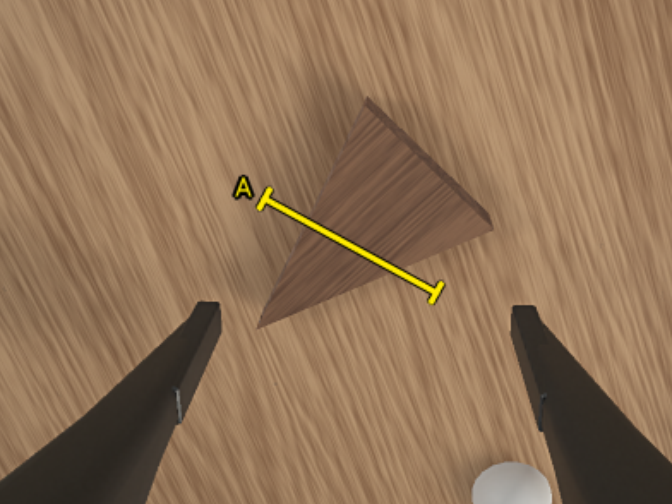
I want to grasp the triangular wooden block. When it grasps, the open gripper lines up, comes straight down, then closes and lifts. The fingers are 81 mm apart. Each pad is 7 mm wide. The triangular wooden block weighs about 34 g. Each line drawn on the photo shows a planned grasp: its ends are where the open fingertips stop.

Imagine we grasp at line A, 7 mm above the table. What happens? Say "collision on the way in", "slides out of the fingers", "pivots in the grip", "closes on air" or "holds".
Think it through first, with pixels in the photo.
Open fingertips: (264, 198) and (436, 292)
Way in: clear.
The fingers overlap it by 9 mm from their tips.
Width at the pads: 39 mm
Once gripped, the pads press on it about 20° from head-on.
Weight: about 34 g
Center of mass: (370, 217), 16 mm horizontally from the middle of where it's gripped
The pads can hold that.
Answer: holds
